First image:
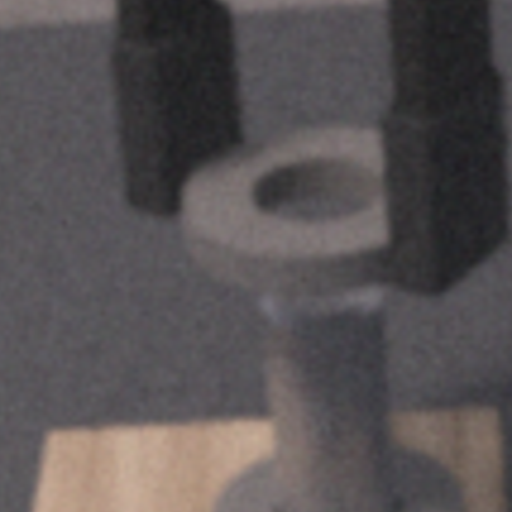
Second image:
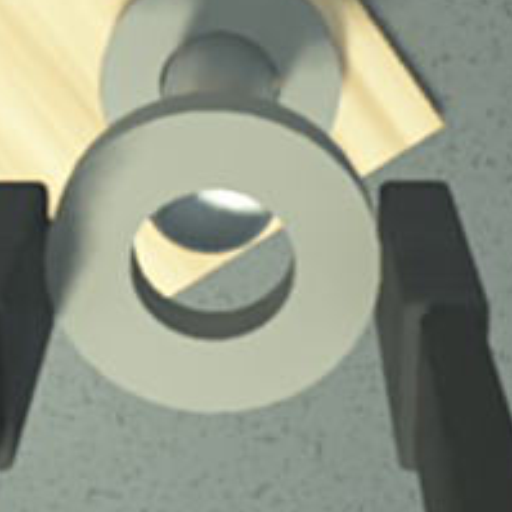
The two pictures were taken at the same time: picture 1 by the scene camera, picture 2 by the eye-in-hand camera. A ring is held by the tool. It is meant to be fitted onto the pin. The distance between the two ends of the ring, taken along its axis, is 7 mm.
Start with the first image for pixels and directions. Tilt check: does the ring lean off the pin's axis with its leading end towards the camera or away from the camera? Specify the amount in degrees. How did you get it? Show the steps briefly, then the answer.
Leading end at (320, 228)
10 mm back along its center line: (316, 173)
If it were straight, that would be at (316, 173)
The difference has a component of 0.0 px towards the camera
At about 2.97 px/mm, that's 0.0 / 2.97 = 0.0 mm
Its back end leans asin(0.0 / 10) = 0° that way
Answer: 0°
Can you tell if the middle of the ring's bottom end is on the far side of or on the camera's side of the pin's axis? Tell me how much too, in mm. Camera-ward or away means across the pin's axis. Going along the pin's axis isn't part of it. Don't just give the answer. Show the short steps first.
The first image: leading end at (320, 228), pin at (321, 289)
The second image: leading end at (214, 240), pin at (210, 198)
Let g be the gap along the axis, d the offset away from the first image's camera, and s the offset to the right in the first image
s ≈ 0.6 mm
In the first image it looks 9.7 mm out along the axis: 0.86 g + 0.51 d = 9.7
In the second image it looks 5.5 mm out along the axis: 0.44 g - 0.65 d - 0.61 s = 5.5
Solving: g = 11.9 mm, d = -1.0 mm
Answer: 1.0 mm to the camera's side
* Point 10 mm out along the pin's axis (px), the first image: (317, 235)
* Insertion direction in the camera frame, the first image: [0.04, 0.91, 0.42]
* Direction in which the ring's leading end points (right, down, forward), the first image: [0.04, 0.91, 0.42]
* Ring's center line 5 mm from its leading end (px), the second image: (213, 259)
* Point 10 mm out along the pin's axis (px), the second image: (207, 231)
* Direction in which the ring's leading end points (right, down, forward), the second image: [0.00, -0.27, 0.96]
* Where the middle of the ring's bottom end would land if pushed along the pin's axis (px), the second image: (217, 200)
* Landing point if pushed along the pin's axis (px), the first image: (325, 291)
